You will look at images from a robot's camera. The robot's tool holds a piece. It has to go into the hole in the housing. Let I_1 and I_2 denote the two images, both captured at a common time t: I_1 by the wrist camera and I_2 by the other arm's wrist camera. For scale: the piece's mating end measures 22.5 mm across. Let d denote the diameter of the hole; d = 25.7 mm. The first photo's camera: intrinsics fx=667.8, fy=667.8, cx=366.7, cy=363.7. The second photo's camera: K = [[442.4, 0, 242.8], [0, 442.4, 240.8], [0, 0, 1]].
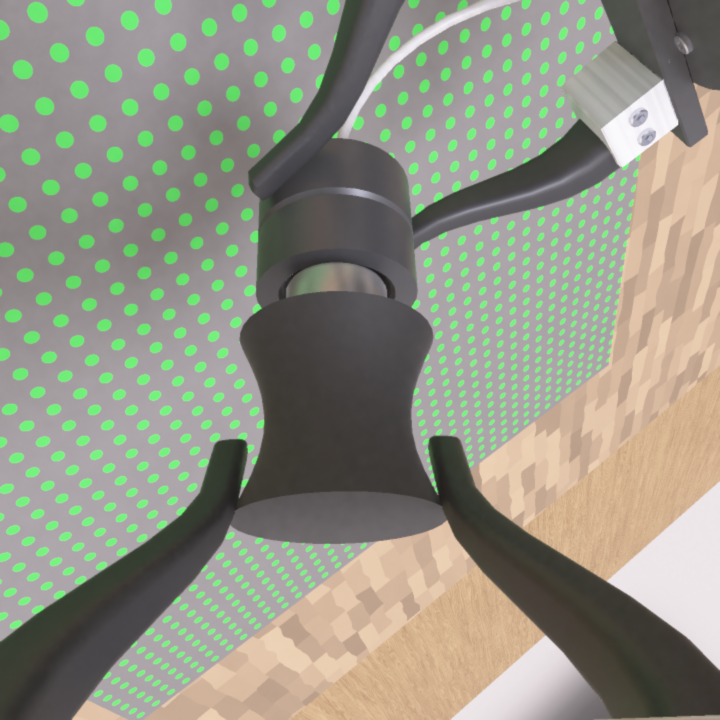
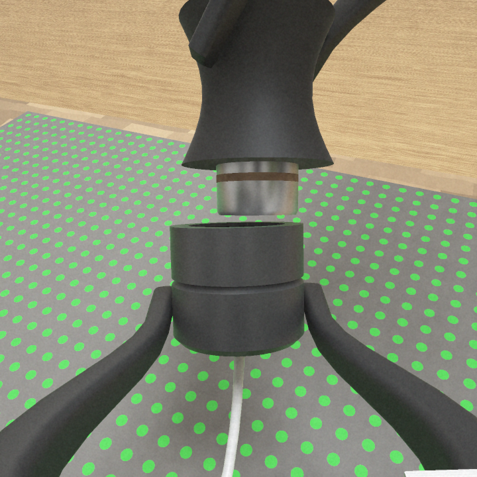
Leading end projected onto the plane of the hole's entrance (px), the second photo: (257, 224)
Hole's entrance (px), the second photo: (236, 224)
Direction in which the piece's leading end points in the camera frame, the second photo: [0.01, 1.00, 0.08]
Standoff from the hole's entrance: 2.8 mm
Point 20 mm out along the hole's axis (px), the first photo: (339, 372)
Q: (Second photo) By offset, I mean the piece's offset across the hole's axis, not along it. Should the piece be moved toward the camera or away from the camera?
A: away from the camera
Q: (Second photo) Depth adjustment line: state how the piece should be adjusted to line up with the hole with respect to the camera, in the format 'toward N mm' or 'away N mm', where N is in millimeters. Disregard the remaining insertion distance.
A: away 4.0 mm
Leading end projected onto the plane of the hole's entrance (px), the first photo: (336, 279)
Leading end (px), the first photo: (336, 290)
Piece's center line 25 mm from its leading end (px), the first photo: (337, 391)
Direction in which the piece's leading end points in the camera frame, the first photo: [-0.03, -0.89, 0.45]
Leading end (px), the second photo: (257, 214)
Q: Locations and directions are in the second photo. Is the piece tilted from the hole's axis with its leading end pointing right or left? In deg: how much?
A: 1° left
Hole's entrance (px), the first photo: (337, 296)
